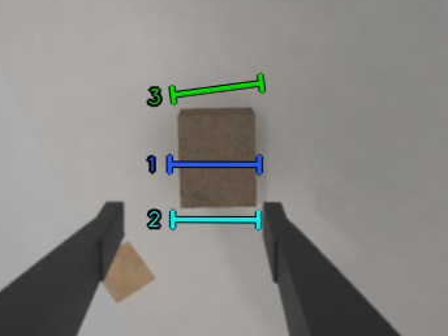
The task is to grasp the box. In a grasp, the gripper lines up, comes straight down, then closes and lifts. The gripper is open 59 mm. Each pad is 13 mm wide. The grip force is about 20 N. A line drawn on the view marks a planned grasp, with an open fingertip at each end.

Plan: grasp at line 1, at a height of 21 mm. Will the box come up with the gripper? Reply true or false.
true
